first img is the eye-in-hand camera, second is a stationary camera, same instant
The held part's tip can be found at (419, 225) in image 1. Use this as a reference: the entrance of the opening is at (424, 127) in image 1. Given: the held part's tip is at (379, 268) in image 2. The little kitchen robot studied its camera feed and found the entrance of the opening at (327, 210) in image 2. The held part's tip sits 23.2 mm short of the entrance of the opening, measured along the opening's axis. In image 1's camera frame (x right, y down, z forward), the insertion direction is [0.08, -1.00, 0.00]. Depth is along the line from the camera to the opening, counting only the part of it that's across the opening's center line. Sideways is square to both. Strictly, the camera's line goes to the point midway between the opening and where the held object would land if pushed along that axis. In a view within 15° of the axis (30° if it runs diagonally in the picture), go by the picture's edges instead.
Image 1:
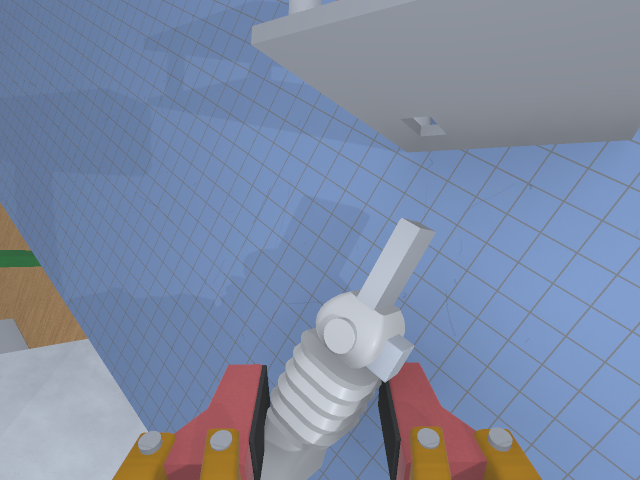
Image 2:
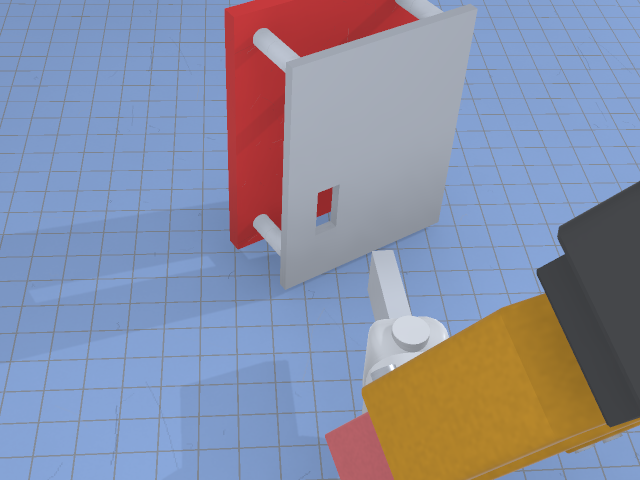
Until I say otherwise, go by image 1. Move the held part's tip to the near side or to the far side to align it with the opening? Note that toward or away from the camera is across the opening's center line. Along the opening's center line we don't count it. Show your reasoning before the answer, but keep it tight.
Image 1: tip at (419, 225), opening at (424, 127)
Image 2: tip at (379, 268), opening at (327, 210)
Let g be the gap along the axis, d the offset away from image 1's camera, and s the offset to the right in image 1
s ≈ 0.6 mm
In image 1 it looks 22.7 mm out along the axis: 0.96 g + 0.29 d = 22.7
In image 2 it looks -0.9 mm across the axis (right is positive): -0.79 d + 0.62 s = -0.9
Solving: g = 23.2 mm, d = 1.6 mm
Final answer: Near side

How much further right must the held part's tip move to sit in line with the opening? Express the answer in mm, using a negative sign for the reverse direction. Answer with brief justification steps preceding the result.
Tip at (419, 225), opening at (424, 127)
Gap along the axis ≈ 23.2 mm
Pushed straight in, it lands at (426, 129)
Its miss has a component of 2.5 px right
Scale that way ≈ 4.32 px/mm
Offset = 2.5 / 4.32 = 0.6 mm
Final answer: -0.6

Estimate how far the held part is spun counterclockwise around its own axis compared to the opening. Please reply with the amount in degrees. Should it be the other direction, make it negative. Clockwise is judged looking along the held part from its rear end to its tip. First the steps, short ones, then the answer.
Across its tip, its midline runs from (410, 220) to (428, 229)
Matched to the opening, that would run from (410, 220) to (428, 229)
So it's rolled about 0°
Final answer: 0

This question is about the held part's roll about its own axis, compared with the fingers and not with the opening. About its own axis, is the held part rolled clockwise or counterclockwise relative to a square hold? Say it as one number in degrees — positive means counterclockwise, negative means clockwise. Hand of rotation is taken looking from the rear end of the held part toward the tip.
36

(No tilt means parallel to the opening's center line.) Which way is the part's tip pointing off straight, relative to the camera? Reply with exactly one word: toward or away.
toward

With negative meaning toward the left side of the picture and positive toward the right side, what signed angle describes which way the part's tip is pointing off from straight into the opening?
+25°
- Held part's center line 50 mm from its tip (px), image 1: (327, 386)
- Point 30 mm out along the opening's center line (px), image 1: (414, 252)
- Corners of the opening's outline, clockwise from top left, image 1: (400, 119), (429, 116), (446, 134), (420, 136)
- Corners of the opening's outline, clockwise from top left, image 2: (317, 192), (339, 184), (336, 226), (315, 235)
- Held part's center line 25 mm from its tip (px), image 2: (400, 346)
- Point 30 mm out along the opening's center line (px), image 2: (396, 281)
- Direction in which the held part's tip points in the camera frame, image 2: [-0.14, -0.68, 0.72]
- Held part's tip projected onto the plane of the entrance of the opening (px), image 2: (327, 215)

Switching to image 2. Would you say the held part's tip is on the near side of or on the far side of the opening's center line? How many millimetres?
Far side, 1.4 mm
